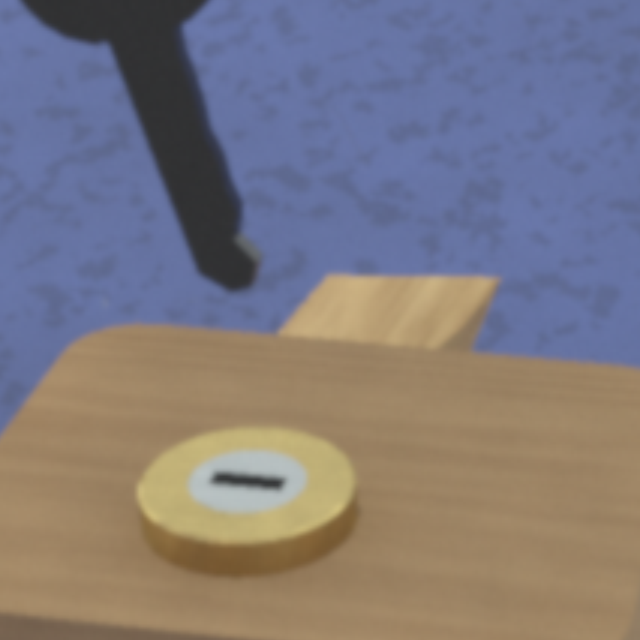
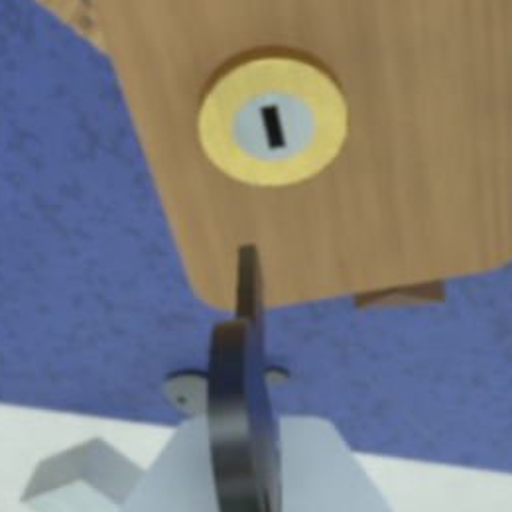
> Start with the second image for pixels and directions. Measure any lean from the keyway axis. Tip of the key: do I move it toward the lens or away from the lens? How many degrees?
Toward the lens, 17°
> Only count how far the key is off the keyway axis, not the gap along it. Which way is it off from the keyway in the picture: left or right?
Left
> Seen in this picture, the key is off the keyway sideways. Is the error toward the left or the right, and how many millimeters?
Toward the left, 4.9 mm
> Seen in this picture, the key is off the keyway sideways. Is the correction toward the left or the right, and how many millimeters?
Toward the right, 4.9 mm
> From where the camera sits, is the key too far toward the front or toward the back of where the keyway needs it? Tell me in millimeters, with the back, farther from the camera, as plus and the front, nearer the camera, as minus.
+3.8 mm
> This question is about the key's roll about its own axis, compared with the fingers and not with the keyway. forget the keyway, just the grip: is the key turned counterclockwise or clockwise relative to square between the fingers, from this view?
counterclockwise
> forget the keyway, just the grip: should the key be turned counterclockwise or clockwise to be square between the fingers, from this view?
clockwise
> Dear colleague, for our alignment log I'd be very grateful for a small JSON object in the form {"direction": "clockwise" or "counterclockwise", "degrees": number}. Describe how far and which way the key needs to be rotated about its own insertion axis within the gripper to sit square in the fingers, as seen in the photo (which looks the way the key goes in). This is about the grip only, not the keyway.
{"direction": "clockwise", "degrees": 10}
